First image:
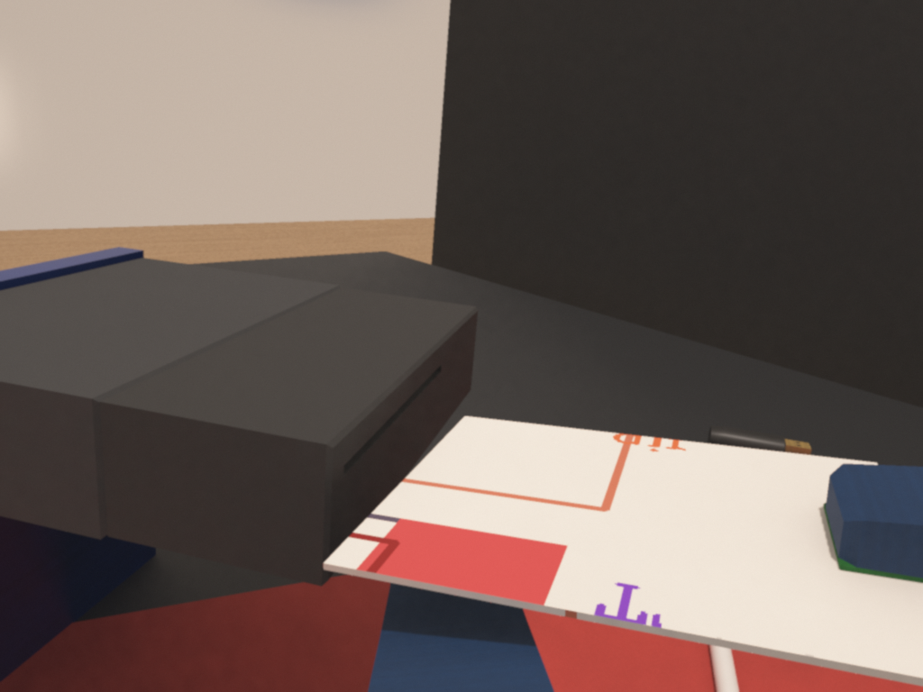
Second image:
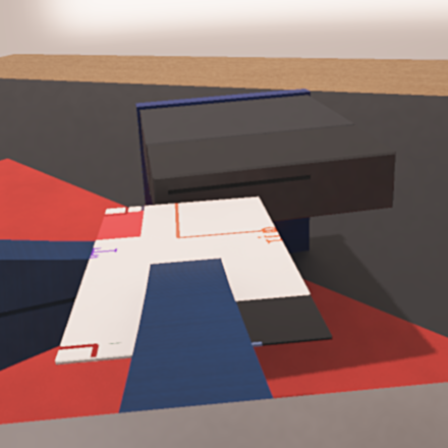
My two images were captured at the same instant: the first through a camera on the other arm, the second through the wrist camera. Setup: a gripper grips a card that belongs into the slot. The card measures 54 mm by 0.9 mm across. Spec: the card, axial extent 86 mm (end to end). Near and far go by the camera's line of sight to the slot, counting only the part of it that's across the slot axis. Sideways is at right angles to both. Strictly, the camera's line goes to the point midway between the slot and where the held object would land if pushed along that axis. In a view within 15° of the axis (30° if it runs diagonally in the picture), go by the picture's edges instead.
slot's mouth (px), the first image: (401, 409)
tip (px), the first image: (408, 476)
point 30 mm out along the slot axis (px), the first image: (561, 437)
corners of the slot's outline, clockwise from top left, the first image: (440, 364), (440, 372), (345, 474), (345, 463)
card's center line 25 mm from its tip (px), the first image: (566, 499)
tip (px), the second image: (183, 204)
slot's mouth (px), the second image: (240, 184)
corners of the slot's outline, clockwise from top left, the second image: (169, 190), (309, 174), (309, 179), (169, 194)
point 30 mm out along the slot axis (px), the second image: (261, 219)
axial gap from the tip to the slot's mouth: 8.9 mm
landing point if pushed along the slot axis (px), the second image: (180, 194)
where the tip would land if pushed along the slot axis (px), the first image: (354, 466)
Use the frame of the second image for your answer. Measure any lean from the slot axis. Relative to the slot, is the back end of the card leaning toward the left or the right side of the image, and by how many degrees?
Toward the left side, 2.8 degrees
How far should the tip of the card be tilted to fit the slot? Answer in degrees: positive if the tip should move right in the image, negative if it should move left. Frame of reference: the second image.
-2.8°
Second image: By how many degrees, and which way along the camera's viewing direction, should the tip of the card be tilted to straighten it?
6.7° toward the camera
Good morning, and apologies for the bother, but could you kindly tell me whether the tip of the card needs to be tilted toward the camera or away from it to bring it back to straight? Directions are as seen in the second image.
Toward
